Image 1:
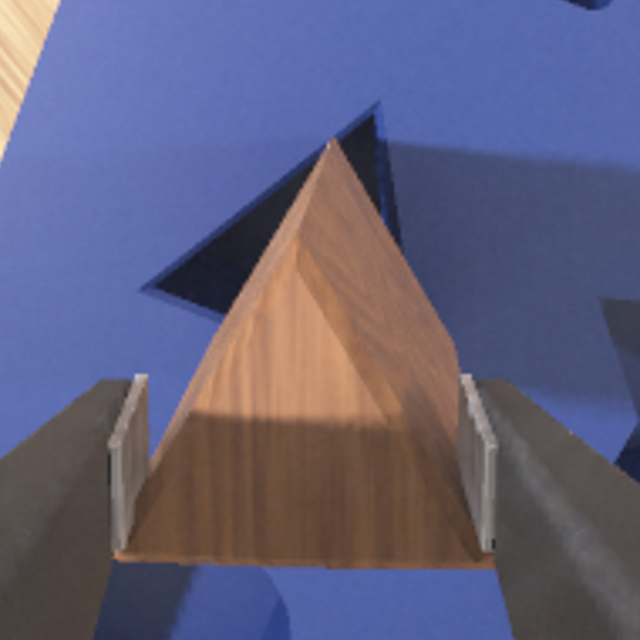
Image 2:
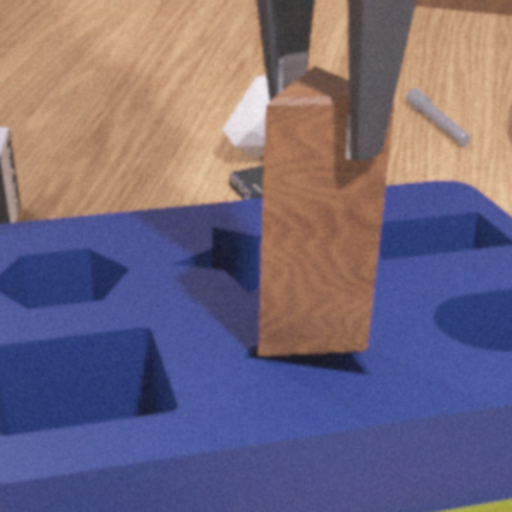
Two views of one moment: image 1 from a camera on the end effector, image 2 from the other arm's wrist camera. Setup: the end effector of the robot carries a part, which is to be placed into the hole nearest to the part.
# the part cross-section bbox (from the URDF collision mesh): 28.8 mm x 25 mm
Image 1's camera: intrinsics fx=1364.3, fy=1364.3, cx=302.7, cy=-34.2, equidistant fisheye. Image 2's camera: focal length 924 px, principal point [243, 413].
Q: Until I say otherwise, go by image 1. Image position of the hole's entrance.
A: [314, 266]
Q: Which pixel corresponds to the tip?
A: [333, 273]
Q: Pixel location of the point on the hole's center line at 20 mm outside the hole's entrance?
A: [315, 307]
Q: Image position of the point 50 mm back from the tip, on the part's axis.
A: [310, 394]
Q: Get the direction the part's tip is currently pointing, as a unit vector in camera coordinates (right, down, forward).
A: [0.06, 0.02, 1.00]
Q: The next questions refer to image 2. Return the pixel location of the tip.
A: [308, 339]
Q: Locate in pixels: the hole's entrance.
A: [311, 345]
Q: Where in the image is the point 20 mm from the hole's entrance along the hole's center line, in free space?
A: [313, 278]
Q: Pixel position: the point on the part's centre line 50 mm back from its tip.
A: [319, 162]
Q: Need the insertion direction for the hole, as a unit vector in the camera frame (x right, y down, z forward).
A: [0.00, 0.82, 0.57]
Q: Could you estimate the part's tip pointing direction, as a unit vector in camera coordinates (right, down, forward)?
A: [-0.01, 0.79, 0.62]
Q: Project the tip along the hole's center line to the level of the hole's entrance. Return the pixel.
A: [308, 341]
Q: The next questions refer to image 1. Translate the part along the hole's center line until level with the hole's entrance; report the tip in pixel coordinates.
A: [333, 272]
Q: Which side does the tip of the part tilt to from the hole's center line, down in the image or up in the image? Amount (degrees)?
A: Down, 1.3°
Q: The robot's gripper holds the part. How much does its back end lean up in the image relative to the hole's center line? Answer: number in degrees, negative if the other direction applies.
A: 1.3
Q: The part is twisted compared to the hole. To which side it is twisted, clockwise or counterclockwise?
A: Counterclockwise
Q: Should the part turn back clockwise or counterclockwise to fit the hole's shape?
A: clockwise
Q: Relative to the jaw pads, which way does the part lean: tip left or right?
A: Right
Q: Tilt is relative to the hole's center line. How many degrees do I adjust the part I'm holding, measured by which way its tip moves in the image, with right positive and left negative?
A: -3.4°
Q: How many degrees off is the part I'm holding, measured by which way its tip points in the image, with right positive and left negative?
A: 3.4°
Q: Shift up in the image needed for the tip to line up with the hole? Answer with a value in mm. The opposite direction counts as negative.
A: 0.8
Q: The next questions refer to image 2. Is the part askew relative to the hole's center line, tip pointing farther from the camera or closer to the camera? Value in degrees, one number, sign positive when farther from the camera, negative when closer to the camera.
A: 3.4
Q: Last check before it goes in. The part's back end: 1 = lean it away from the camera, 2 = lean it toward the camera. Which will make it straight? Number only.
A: 1
